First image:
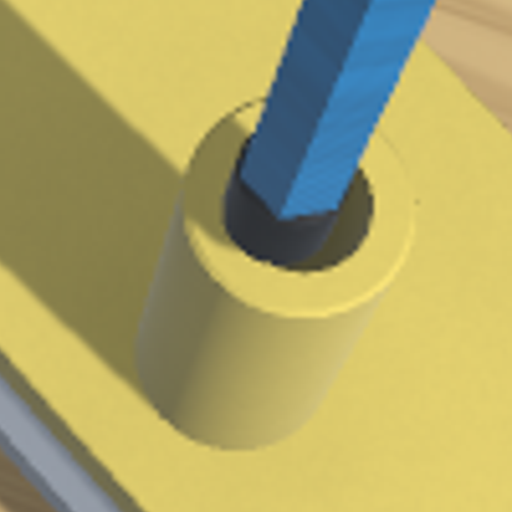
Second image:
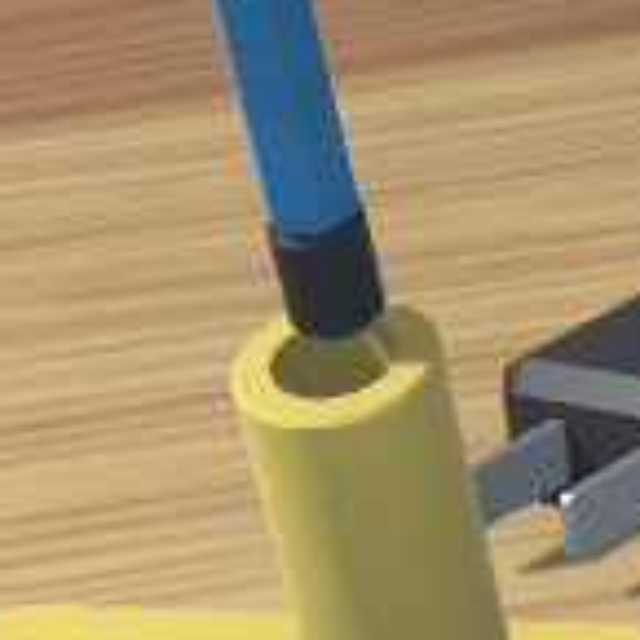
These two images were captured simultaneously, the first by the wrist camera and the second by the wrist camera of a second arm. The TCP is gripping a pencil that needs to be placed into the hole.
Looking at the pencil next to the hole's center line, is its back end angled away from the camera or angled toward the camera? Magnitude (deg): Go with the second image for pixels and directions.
0°
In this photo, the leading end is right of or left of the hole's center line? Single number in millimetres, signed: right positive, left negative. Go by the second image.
1.1
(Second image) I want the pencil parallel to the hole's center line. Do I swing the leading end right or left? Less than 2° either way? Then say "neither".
neither
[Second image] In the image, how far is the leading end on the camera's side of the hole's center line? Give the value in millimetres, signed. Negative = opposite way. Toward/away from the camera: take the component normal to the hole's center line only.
-2.3
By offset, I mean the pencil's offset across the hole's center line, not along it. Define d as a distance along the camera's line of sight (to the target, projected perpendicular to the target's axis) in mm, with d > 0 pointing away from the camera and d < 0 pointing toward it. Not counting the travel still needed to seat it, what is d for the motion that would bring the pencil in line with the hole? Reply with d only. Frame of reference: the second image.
-2.3
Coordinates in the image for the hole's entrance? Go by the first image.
[300, 202]
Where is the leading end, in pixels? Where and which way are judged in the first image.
[275, 217]
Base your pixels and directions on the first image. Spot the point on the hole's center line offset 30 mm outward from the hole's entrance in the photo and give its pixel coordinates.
[376, 29]
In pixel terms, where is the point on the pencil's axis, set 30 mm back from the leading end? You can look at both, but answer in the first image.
[347, 44]
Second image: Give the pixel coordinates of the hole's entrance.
[334, 357]
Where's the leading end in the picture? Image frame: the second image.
[339, 318]
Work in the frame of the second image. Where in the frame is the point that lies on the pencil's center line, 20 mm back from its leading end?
[284, 93]
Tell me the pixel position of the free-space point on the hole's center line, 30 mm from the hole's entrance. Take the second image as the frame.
[248, 14]
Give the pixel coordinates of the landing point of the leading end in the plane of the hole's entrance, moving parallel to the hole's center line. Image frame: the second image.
[344, 336]
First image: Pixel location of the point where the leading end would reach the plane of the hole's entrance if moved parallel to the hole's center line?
[271, 225]
